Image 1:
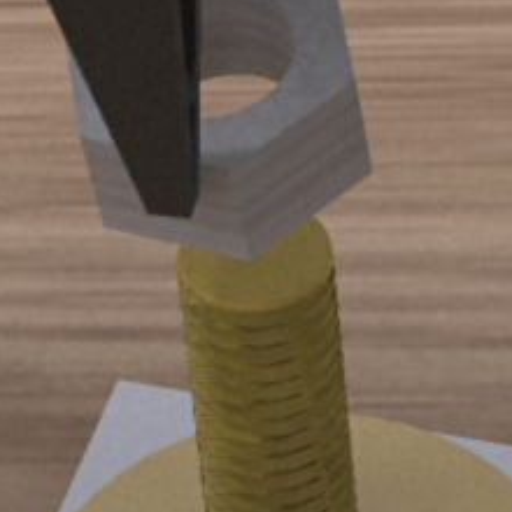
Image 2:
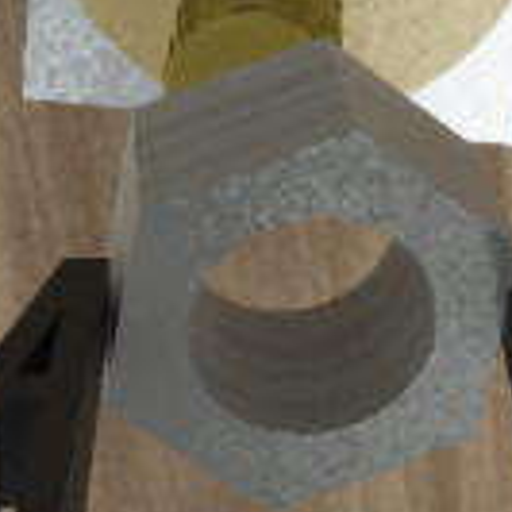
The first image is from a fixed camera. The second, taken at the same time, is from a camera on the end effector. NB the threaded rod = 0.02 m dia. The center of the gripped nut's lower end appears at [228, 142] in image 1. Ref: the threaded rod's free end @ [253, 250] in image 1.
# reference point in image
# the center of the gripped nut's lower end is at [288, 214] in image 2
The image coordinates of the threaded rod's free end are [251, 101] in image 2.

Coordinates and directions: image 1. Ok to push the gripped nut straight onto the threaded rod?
Not yet. Swing the gripped nut's rear end 4° right and 7° away from the camera, pivoting on its leading end. Shift the gripped nut 1.6 mm right and 4.0 mm away from the camera. Then guide it straight on.
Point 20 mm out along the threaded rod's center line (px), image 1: [240, 129]
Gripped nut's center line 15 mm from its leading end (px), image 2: [309, 313]
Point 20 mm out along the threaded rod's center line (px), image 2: [242, 198]
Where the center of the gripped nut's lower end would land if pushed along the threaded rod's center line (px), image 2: [292, 106]
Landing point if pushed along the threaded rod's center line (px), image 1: [242, 275]

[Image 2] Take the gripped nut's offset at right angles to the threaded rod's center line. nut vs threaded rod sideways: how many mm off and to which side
4.3 mm, right
